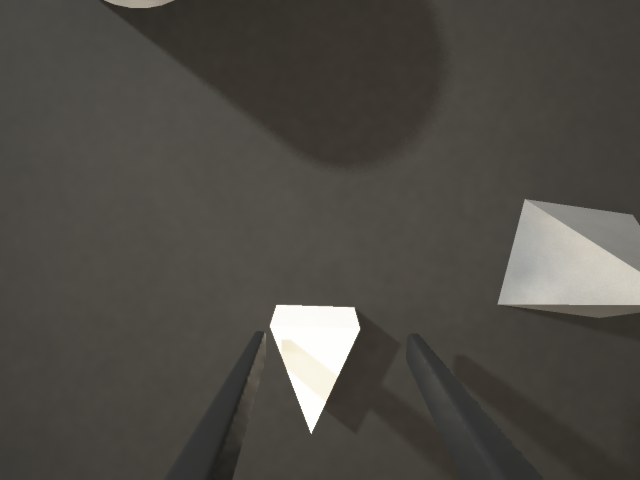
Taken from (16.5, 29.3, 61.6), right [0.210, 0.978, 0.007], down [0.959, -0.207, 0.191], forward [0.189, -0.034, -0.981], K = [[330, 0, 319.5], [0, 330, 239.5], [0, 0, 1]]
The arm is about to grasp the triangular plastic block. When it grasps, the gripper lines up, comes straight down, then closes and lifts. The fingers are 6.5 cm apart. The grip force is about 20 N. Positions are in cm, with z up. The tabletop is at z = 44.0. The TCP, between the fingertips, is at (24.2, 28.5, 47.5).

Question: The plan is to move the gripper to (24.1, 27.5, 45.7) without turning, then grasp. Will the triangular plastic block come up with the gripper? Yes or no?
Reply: Yes

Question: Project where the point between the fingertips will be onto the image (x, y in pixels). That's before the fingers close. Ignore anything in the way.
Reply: (313, 329)

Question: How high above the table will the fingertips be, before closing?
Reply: 1.7 cm
